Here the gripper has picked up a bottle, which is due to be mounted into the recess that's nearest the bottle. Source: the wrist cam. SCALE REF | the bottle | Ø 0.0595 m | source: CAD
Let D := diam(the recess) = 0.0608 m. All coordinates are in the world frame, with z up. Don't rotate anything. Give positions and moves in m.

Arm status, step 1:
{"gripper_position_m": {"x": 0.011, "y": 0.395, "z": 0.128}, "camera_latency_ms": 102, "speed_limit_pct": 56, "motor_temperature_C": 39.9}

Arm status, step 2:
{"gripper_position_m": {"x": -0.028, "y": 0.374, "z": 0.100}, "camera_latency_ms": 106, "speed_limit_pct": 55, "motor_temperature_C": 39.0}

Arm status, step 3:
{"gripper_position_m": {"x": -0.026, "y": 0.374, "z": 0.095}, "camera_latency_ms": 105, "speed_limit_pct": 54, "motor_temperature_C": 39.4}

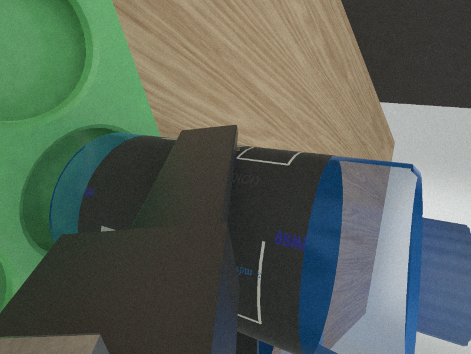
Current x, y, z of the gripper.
{"x": -0.026, "y": 0.374, "z": 0.095}
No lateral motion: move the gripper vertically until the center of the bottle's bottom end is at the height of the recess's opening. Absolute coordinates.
{"x": -0.026, "y": 0.374, "z": 0.085}
